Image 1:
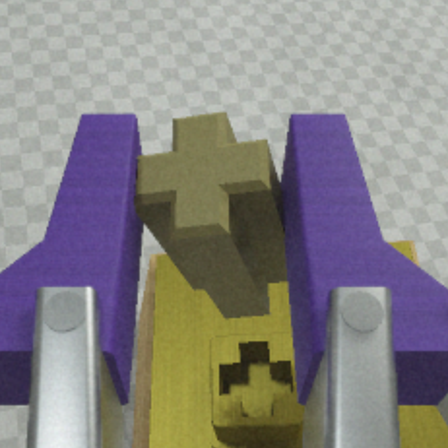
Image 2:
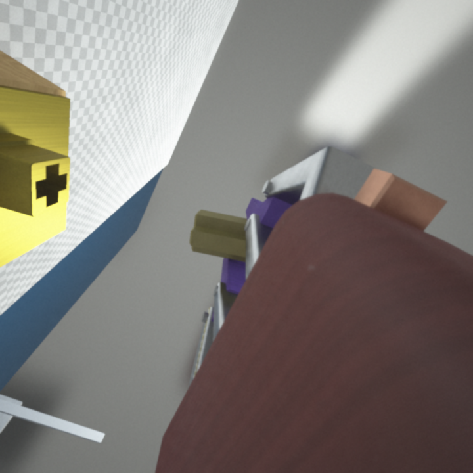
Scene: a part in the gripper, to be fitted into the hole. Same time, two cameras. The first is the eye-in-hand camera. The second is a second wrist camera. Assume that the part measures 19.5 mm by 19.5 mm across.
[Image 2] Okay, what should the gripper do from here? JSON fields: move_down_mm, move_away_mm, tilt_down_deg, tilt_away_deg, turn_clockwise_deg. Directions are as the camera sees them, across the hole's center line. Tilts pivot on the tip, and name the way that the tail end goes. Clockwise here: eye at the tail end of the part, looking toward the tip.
{"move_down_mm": 0.0, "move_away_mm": 0.1, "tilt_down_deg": 6, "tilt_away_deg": 8, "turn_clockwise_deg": -1}
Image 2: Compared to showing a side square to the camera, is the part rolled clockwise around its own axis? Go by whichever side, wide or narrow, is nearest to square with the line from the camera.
No
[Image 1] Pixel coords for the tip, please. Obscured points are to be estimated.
[246, 266]
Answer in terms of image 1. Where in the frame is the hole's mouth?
[255, 377]
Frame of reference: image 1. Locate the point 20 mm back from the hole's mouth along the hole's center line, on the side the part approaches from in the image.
[253, 352]
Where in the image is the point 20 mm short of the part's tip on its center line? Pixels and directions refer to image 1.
[223, 221]
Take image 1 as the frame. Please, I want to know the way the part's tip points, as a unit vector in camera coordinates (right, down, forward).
[0.22, 0.53, 0.82]
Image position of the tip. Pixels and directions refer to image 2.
[194, 229]
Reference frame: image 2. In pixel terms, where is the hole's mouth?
[52, 185]
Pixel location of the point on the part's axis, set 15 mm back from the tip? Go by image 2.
[224, 236]
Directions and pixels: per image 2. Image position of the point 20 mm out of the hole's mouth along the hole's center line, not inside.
[97, 199]
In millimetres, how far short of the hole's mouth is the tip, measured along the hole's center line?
67.2 mm
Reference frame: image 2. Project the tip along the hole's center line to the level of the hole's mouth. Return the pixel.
[52, 185]
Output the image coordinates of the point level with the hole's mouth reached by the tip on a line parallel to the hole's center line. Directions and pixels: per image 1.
[255, 377]
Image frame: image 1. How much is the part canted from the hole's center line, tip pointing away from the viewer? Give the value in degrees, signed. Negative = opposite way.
4.1
